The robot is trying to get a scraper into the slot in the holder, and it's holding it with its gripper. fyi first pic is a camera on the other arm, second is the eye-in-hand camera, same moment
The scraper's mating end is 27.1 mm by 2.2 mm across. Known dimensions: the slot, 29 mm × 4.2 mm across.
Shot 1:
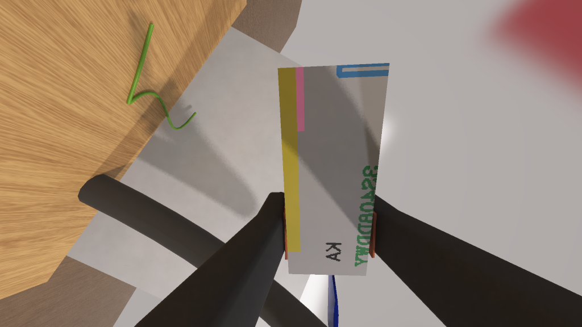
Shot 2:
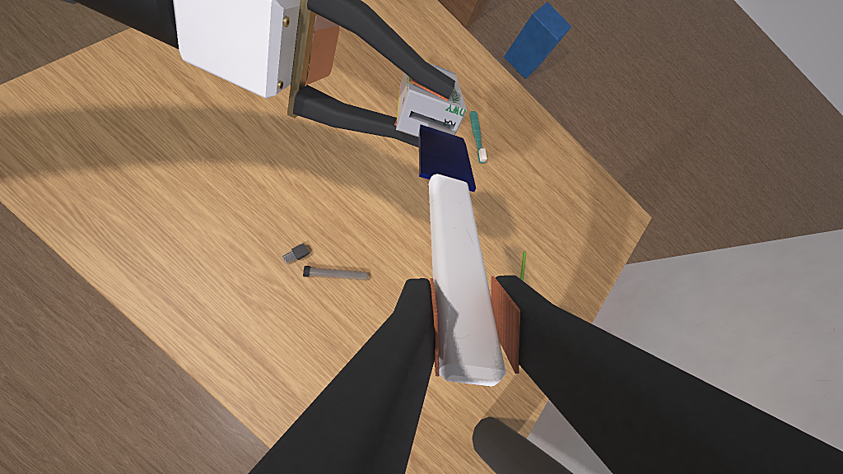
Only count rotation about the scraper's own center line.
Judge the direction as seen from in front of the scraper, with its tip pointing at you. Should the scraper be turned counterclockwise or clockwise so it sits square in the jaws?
clockwise
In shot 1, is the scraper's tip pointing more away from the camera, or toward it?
toward
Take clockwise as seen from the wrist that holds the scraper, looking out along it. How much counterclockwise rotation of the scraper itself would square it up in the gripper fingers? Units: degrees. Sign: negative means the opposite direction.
20.2
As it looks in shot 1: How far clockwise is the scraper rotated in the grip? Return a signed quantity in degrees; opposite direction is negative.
-20.2
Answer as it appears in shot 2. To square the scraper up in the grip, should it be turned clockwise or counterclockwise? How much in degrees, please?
counterclockwise, 20.2 deg
